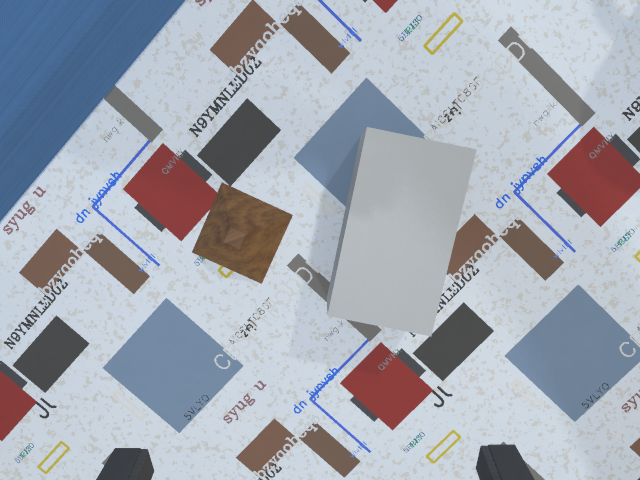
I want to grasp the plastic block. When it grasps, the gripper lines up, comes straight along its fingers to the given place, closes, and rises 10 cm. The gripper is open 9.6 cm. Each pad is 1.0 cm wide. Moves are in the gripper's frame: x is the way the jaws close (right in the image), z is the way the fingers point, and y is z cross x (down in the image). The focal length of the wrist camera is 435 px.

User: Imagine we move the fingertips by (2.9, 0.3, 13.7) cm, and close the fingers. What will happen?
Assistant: It's held firmly, and lifts cleanly.
